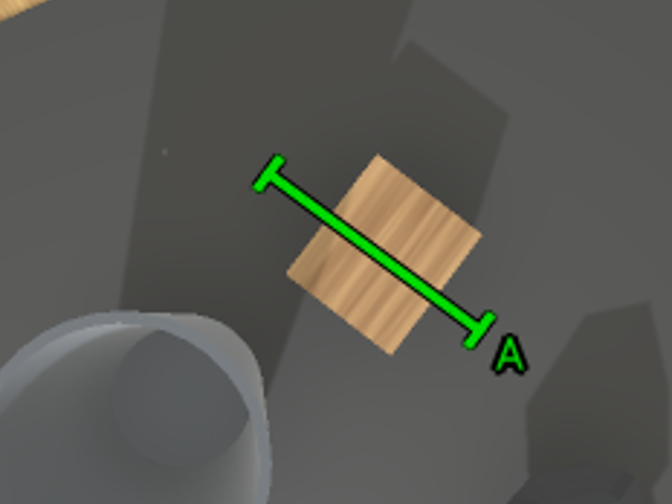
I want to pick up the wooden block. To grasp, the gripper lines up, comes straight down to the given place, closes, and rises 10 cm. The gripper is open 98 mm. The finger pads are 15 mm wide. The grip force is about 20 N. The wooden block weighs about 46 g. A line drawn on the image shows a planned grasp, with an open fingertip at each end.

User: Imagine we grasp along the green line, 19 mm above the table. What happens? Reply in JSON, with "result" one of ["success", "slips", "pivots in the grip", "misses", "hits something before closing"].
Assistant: {"result": "success"}
